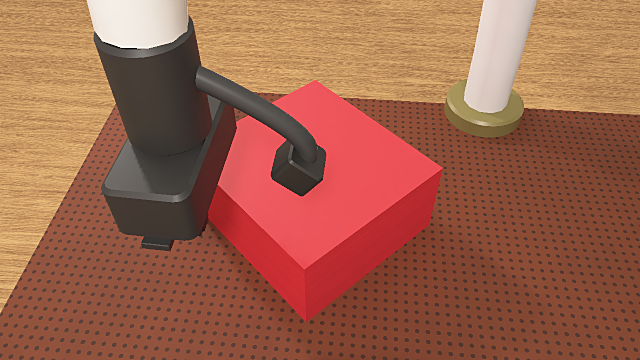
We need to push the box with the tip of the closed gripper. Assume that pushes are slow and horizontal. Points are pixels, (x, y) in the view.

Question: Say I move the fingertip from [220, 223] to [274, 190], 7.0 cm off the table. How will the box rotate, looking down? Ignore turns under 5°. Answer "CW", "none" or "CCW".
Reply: none
